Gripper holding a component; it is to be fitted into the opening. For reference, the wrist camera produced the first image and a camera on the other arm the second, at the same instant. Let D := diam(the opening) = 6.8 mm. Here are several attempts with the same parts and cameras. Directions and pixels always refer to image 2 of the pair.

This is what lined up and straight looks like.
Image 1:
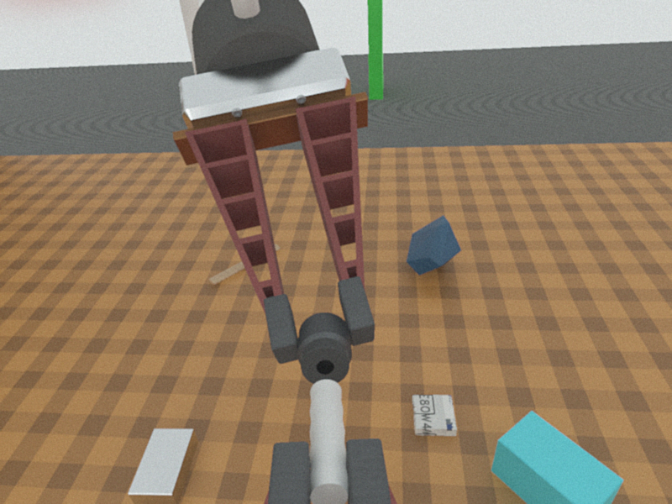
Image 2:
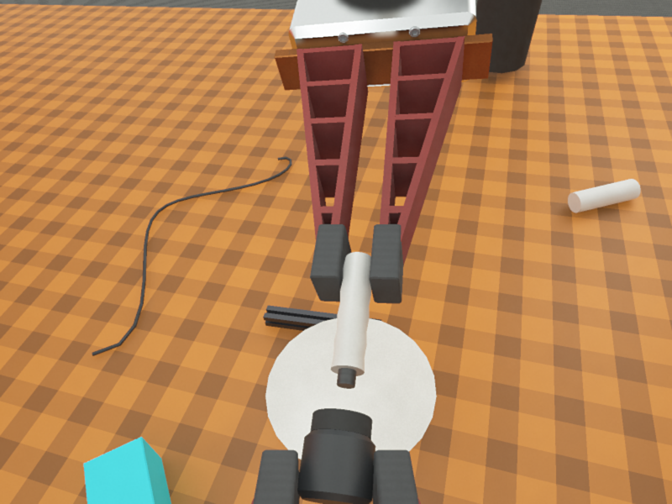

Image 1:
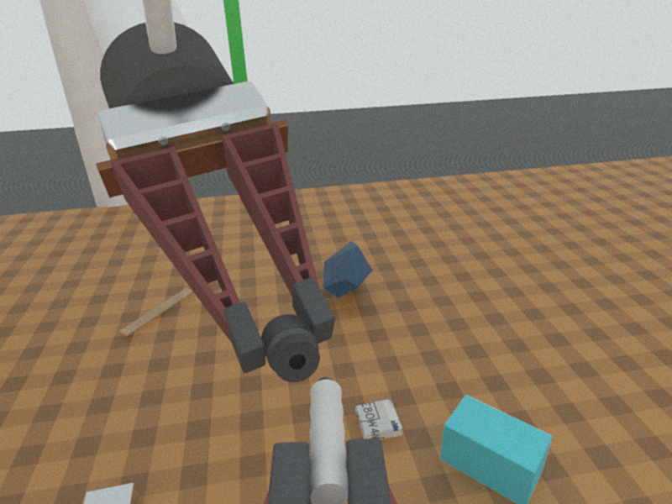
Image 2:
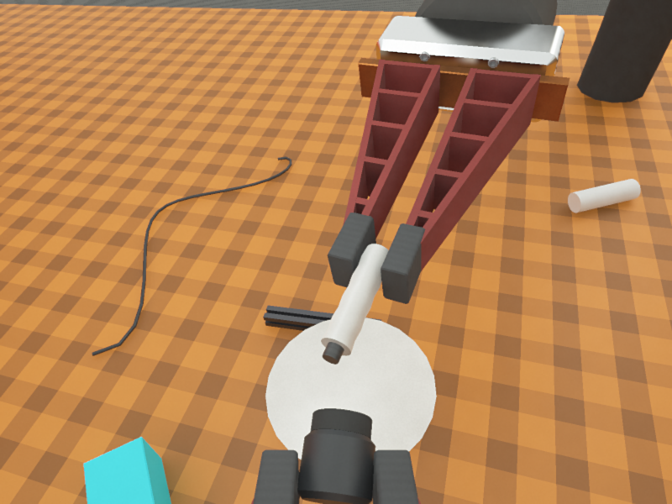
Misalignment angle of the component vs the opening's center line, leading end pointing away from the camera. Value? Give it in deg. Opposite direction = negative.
-3
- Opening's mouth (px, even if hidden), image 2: (342, 416)
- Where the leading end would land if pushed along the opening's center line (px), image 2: (323, 414)
